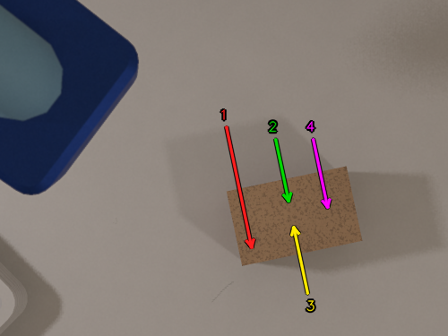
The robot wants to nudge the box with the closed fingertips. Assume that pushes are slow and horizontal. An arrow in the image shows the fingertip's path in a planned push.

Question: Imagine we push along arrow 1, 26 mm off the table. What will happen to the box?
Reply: It slides, and turns counterclockwise by about 50° (seen from above).
